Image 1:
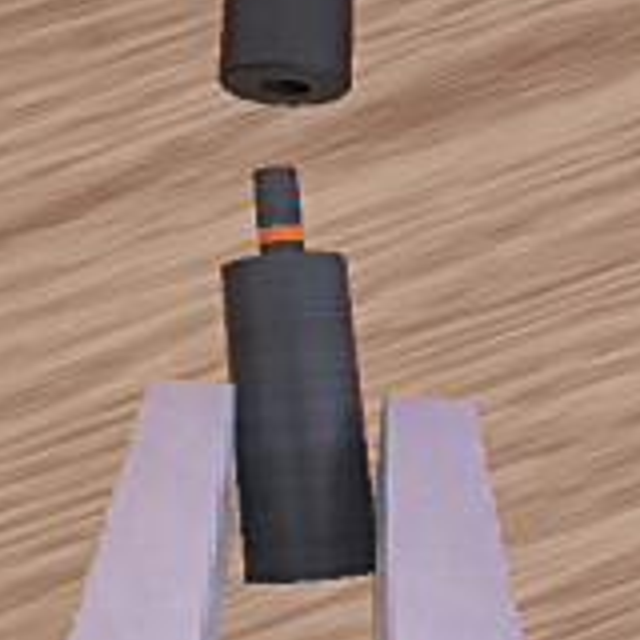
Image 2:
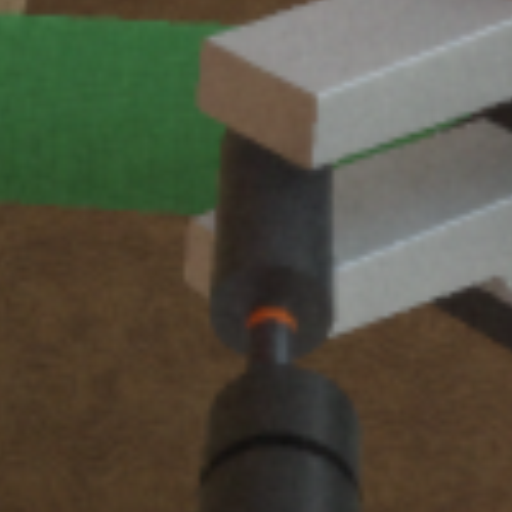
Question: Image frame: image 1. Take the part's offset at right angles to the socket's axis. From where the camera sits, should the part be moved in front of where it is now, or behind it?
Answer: in front
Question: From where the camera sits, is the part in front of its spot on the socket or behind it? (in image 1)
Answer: behind
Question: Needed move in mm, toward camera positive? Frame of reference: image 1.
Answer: 1.3 mm
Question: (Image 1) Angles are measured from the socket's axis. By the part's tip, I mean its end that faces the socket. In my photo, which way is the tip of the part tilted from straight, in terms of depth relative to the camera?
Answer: Toward the camera
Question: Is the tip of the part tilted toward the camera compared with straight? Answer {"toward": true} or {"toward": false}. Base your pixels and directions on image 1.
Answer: {"toward": true}
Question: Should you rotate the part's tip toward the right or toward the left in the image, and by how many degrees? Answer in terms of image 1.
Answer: Toward the right, 8°
